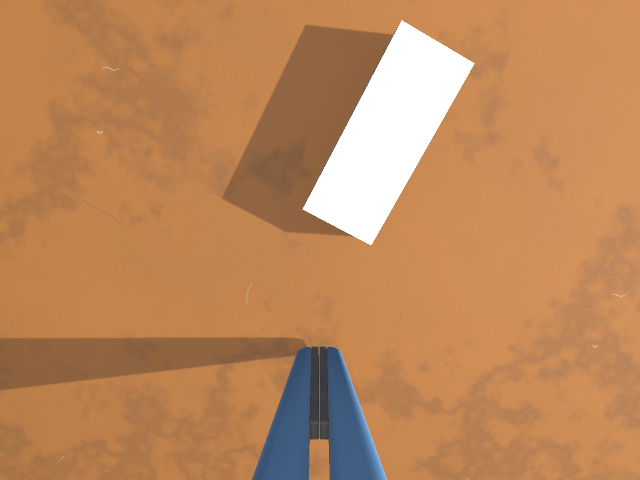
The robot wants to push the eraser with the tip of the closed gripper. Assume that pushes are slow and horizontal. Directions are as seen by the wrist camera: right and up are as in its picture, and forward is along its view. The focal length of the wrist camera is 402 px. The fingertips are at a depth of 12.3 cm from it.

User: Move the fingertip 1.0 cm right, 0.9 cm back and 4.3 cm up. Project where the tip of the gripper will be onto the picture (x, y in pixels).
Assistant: (355, 210)

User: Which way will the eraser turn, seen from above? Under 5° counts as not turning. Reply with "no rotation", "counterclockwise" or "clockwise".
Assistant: no rotation

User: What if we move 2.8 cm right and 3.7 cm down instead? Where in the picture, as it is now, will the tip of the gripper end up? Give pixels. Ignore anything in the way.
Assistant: (411, 475)

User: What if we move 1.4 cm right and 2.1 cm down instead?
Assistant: (363, 420)

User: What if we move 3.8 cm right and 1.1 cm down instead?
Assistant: (443, 388)

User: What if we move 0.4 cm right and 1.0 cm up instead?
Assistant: (331, 319)
